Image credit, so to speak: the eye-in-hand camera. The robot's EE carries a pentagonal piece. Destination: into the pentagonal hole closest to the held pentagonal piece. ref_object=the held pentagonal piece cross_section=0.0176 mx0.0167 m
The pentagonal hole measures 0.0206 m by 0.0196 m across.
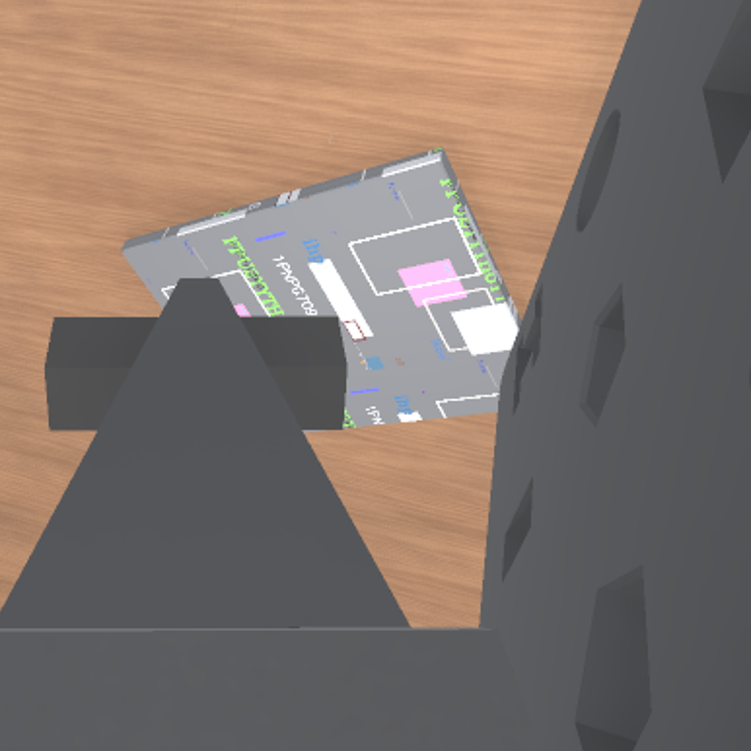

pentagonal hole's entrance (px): (602, 356)
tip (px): (337, 374)
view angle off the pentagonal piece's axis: 81°
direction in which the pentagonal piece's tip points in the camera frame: [1.00, -0.01, -0.01]
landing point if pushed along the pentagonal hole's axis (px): (594, 436)

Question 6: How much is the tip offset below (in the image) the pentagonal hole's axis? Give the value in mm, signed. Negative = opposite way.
+12

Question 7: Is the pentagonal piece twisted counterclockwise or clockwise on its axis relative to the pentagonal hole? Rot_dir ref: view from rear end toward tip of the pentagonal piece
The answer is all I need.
counterclockwise

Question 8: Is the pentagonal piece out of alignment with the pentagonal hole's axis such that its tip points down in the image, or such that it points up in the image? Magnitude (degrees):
13° up

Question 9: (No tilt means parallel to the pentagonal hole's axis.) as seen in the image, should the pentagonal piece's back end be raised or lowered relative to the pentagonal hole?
it should be raised.

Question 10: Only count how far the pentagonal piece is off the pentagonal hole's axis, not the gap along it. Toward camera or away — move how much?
5 mm away from the camera.

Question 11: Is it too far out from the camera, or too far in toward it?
Too far in toward the camera, 5 mm.

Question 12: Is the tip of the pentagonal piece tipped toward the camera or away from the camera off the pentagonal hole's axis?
away

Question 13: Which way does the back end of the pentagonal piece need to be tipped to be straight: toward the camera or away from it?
The back end needs to be tipped away from the camera.
